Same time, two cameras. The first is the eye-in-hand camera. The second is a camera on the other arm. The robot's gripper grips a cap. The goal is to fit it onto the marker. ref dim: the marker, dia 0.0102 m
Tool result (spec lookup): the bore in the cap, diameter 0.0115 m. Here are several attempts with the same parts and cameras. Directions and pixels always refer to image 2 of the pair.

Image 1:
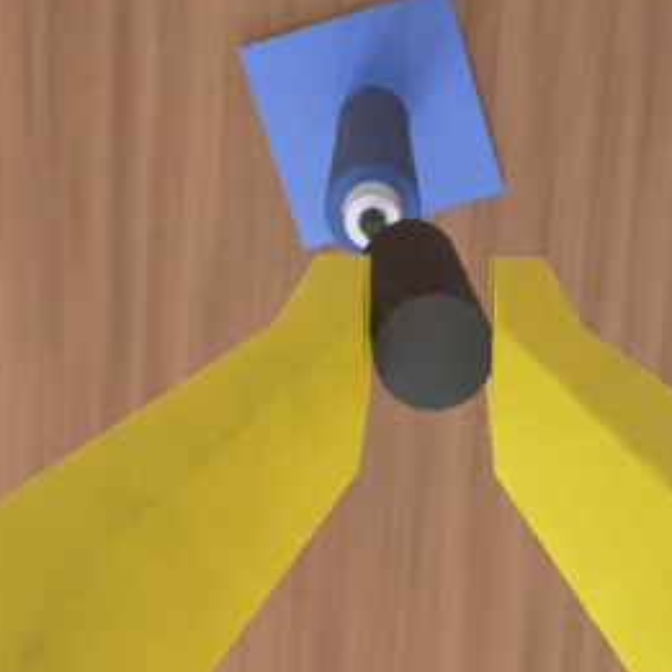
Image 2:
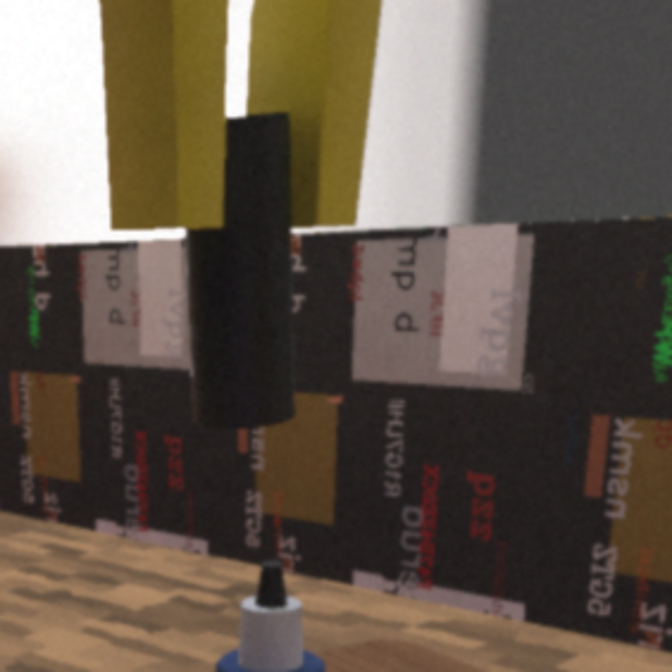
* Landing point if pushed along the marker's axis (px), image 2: (242, 569)

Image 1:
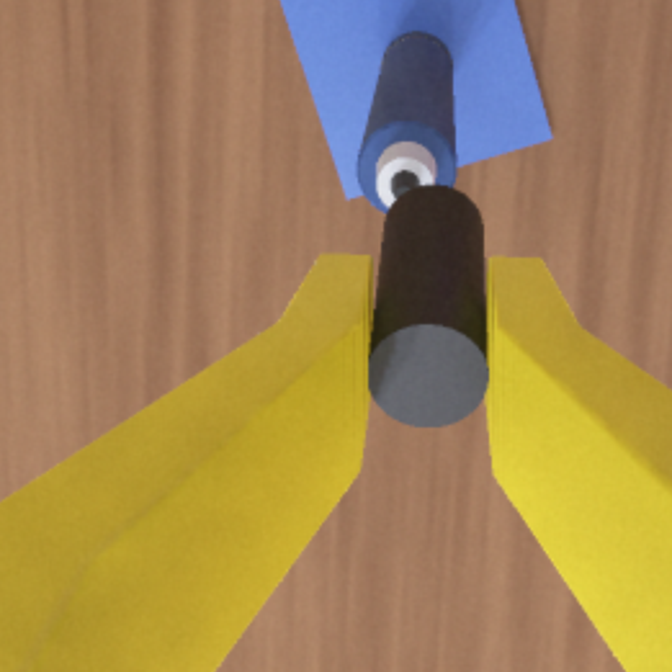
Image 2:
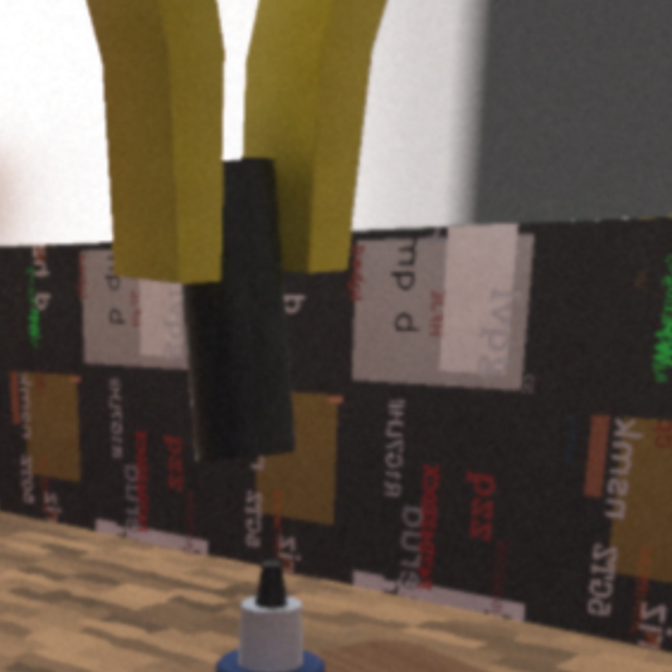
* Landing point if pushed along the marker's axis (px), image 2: (244, 568)

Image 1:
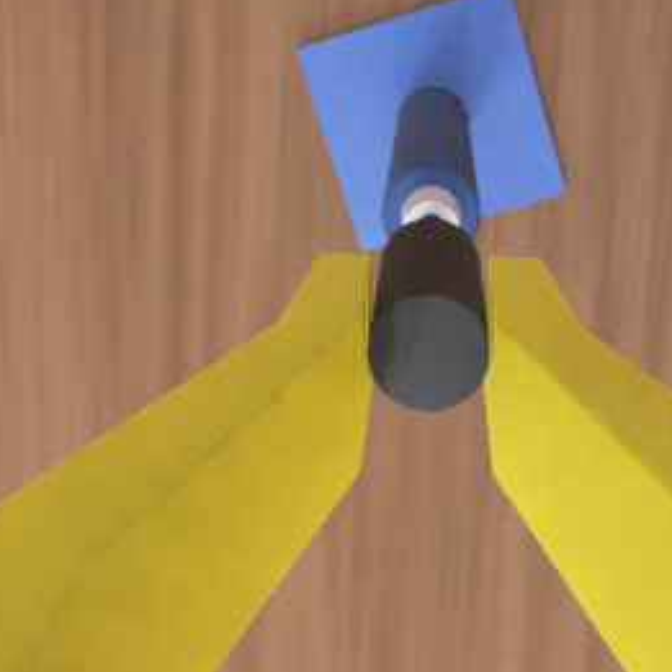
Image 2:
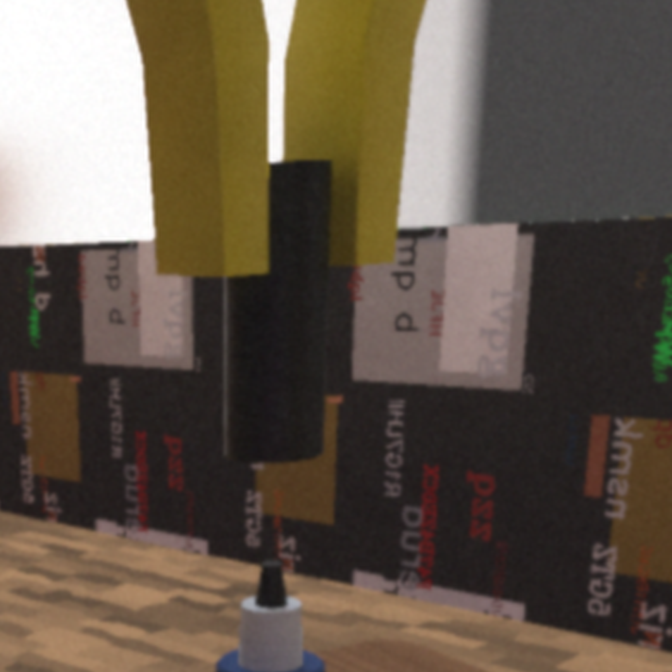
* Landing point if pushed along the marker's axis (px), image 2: (271, 563)
